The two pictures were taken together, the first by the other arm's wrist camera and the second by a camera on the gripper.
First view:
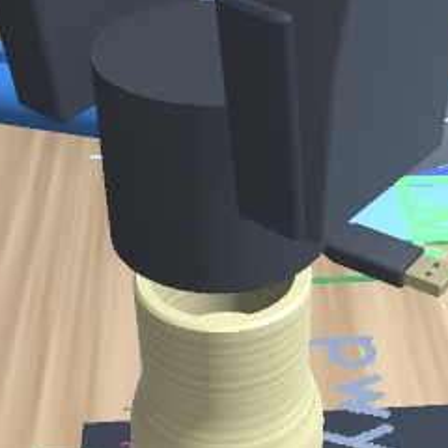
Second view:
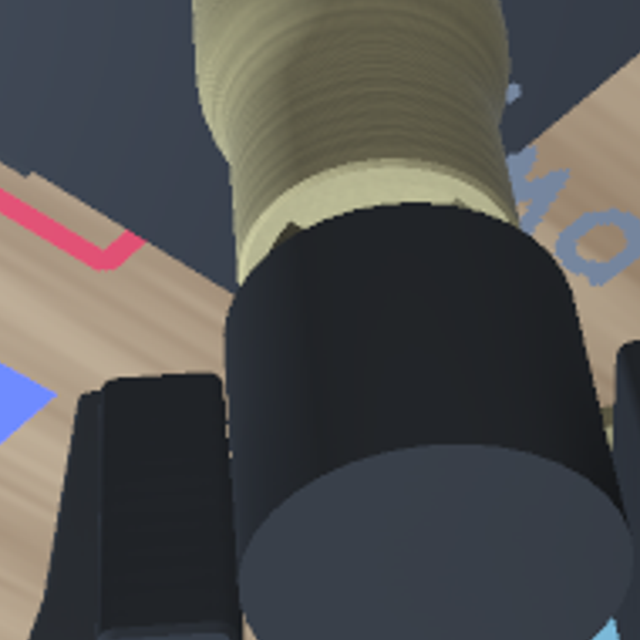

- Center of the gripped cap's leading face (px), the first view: [221, 227]
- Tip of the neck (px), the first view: [222, 271]
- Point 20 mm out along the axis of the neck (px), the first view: [218, 145]
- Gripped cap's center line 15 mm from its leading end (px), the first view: [217, 130]
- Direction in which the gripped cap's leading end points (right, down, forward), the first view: [-0.02, 0.79, 0.61]
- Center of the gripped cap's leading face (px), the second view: [399, 332]
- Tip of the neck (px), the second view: [382, 272]
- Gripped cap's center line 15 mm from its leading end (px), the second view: [418, 466]
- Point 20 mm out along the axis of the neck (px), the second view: [407, 445]
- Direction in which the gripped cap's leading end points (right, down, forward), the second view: [-0.04, -0.63, 0.77]
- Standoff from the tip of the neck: 6.7 mm
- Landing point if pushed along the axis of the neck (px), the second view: [390, 278]
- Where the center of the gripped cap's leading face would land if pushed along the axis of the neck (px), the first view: [222, 267]
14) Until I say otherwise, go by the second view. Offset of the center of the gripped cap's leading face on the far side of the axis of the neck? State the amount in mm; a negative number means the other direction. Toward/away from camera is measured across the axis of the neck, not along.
0.8
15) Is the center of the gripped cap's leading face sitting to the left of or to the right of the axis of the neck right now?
Right
